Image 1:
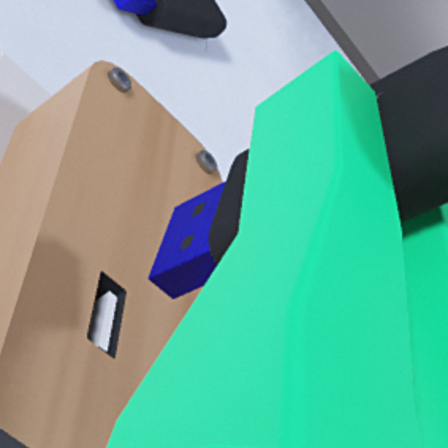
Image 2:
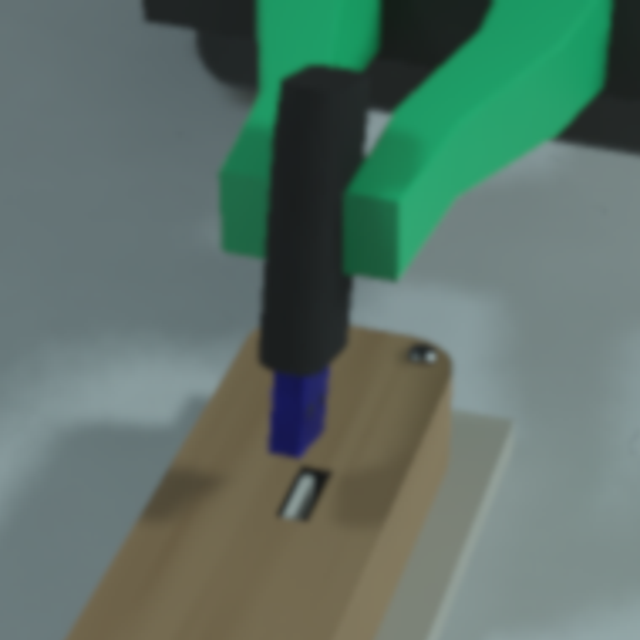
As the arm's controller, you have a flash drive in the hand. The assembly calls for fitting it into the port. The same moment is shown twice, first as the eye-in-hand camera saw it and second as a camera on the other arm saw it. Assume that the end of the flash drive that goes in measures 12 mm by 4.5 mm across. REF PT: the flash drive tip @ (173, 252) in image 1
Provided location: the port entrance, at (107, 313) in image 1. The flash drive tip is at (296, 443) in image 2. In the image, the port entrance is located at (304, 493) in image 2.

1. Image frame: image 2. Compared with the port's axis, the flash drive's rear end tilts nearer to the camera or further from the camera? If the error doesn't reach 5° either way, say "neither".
Further
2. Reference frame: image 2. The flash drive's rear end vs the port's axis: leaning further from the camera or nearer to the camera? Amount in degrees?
Further, 15°
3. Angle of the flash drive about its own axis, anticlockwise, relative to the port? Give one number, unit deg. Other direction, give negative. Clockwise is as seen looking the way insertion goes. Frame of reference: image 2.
0
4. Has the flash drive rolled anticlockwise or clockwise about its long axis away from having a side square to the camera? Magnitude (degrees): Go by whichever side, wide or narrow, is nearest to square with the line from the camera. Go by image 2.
Clockwise, 15°
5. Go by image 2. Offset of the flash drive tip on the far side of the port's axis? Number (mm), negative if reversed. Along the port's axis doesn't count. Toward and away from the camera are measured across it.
-3
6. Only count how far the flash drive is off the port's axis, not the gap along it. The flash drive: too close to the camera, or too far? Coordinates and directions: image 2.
Too close
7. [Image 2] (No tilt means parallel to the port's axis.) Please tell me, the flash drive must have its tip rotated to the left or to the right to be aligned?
To the right.
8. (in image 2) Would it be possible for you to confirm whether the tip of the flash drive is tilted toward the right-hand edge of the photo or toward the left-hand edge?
It is tilted toward the left-hand edge.
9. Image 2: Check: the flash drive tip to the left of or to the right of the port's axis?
Left
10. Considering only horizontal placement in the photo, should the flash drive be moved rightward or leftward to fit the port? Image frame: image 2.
It should be moved rightward.
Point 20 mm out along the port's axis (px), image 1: (230, 228)
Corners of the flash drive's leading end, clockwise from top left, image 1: (174, 206), (198, 227), (172, 301), (146, 279)
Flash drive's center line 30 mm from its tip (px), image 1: (364, 160)
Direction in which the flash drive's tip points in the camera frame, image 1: [-0.77, 0.41, 0.49]
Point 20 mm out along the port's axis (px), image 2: (302, 369)
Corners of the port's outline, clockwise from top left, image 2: (301, 465), (333, 471), (307, 522), (274, 516)
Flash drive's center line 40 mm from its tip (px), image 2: (320, 135)
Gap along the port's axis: 11 mm
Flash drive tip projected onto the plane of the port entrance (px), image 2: (297, 506)
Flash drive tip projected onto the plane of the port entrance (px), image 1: (110, 295)
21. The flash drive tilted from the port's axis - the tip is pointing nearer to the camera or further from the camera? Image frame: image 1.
Further
